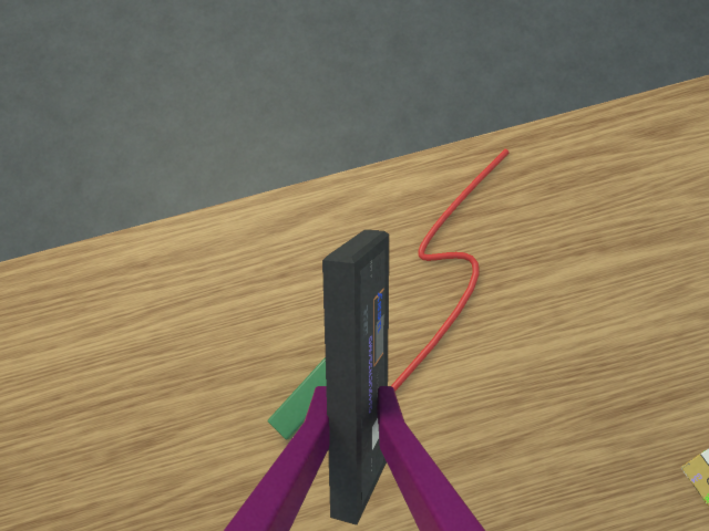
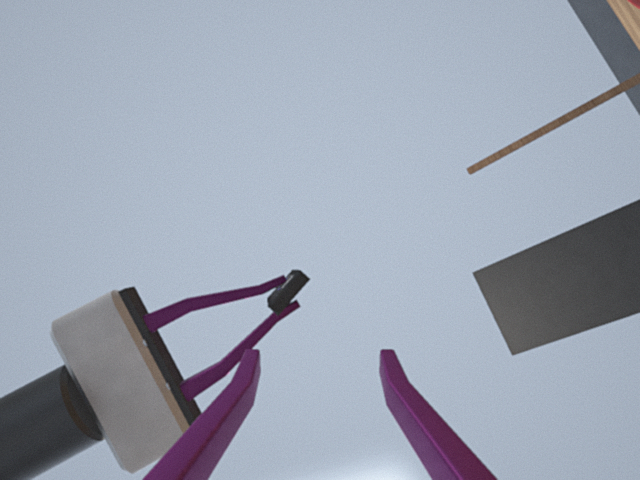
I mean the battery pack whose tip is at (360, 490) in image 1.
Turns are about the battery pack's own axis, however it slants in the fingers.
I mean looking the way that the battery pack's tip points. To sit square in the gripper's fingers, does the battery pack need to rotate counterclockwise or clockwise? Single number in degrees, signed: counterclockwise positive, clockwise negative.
20
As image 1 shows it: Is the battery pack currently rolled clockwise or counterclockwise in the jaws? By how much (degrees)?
clockwise, 20°
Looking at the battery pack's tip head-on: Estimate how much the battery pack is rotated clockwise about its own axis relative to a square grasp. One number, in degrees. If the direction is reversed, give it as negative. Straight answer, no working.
-20
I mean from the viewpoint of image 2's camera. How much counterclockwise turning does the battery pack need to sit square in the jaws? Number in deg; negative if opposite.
-20
